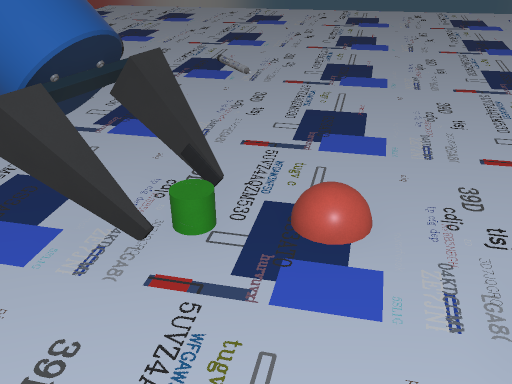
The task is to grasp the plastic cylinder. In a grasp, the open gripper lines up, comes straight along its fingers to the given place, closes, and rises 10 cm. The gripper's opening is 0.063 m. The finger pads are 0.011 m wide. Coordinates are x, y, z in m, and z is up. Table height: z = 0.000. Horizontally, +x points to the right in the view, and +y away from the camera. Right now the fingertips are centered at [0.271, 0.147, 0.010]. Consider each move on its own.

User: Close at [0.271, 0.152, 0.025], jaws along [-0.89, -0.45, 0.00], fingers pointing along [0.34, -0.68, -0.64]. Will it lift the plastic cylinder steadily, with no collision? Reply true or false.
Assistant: false

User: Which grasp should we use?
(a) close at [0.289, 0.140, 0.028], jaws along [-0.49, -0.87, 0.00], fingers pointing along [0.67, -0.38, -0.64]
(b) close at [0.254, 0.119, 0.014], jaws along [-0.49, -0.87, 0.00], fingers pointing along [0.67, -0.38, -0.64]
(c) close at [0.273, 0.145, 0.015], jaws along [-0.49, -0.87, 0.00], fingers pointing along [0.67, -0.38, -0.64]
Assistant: (c)

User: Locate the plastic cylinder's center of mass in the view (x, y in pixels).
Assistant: [193, 206]
